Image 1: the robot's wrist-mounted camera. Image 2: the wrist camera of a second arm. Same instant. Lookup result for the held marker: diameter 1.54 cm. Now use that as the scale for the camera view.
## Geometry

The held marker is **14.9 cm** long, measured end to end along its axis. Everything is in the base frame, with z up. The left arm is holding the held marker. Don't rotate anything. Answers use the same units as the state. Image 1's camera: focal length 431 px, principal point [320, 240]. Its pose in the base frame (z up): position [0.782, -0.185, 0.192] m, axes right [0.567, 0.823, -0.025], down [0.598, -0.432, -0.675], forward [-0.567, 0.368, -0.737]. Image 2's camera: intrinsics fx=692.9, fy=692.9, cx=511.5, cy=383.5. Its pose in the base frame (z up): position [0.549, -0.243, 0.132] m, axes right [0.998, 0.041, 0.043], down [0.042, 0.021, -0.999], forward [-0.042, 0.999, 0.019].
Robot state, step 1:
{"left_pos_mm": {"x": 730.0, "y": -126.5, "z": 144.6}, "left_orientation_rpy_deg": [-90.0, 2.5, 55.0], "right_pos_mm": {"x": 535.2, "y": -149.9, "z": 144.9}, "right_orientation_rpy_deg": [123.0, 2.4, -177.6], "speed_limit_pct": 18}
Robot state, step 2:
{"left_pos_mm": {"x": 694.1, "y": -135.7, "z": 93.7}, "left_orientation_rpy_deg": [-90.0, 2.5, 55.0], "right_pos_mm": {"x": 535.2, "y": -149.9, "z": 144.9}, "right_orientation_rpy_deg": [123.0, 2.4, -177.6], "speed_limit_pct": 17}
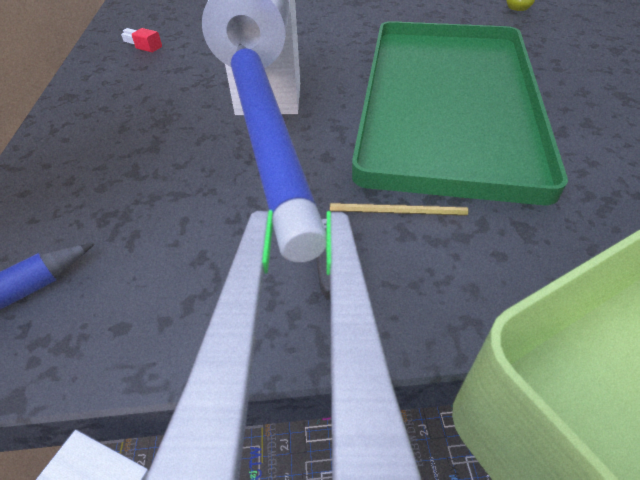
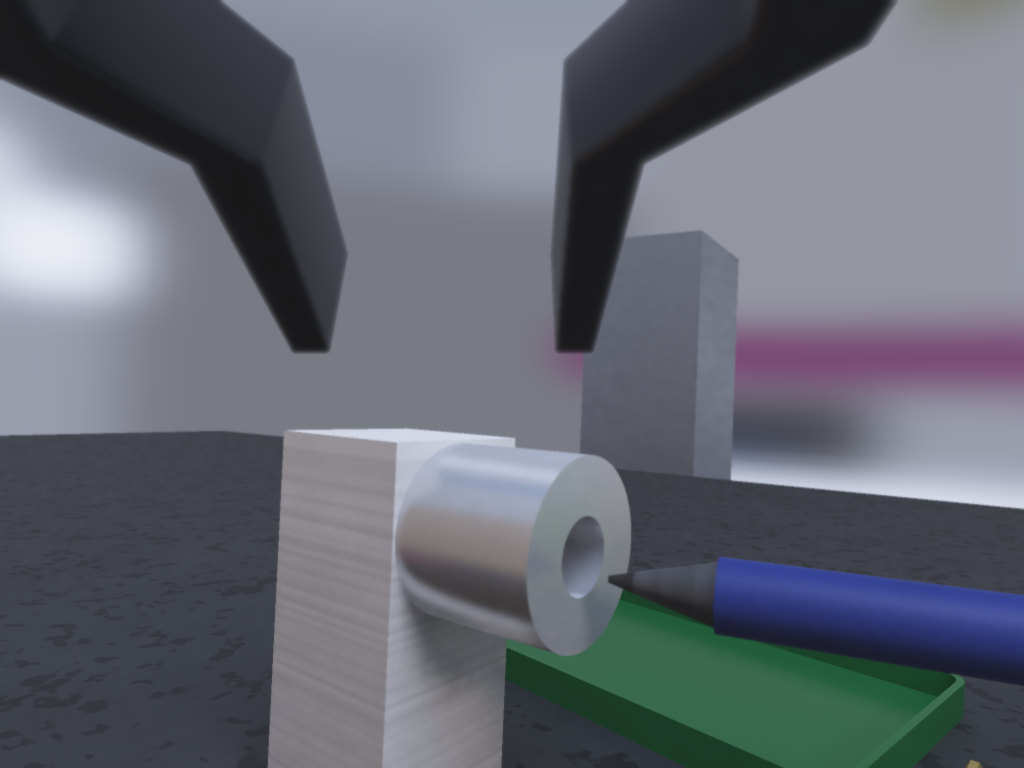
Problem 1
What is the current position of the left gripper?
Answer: {"x": 694.1, "y": -135.7, "z": 93.7}

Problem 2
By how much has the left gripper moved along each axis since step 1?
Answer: {"x": -35.9, "y": -9.2, "z": -50.9}

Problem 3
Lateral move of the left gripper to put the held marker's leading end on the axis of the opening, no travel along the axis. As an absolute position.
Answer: {"x": 694.9, "y": -134.5, "z": 97.1}
